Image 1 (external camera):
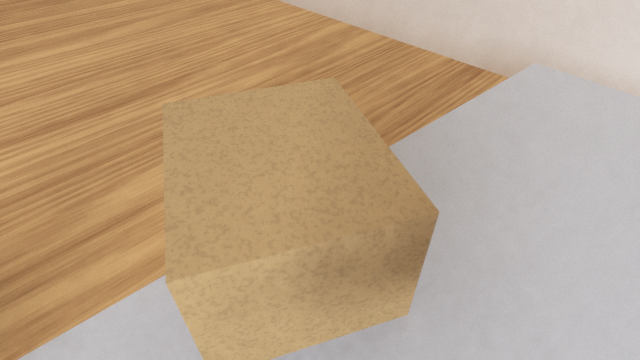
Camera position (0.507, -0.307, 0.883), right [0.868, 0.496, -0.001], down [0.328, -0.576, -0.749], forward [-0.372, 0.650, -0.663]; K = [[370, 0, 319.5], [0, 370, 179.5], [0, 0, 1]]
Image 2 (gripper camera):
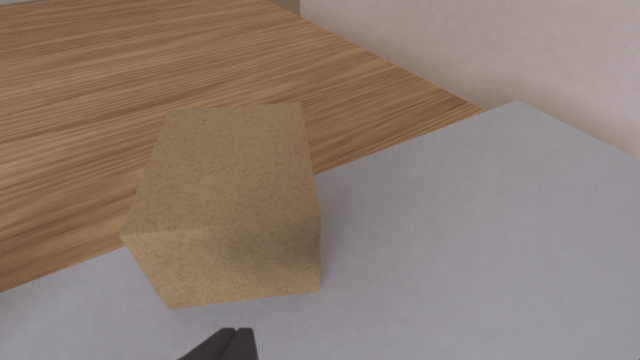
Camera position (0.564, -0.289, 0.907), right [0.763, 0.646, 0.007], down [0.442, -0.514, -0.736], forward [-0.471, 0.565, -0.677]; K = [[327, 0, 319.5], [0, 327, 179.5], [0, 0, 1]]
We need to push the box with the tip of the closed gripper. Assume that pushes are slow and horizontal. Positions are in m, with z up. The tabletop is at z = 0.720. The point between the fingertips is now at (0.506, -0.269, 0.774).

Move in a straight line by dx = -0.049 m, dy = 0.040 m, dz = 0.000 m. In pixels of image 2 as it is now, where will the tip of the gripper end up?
(236, 217)

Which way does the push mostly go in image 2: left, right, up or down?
up

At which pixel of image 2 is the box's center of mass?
(240, 196)

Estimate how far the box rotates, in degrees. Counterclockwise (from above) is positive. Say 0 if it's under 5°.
0

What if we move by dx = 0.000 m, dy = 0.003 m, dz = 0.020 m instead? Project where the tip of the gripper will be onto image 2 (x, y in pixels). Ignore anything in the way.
(234, 308)

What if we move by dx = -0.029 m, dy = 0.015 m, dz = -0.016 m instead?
(228, 289)

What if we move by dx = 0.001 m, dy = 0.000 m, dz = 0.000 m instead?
(237, 339)
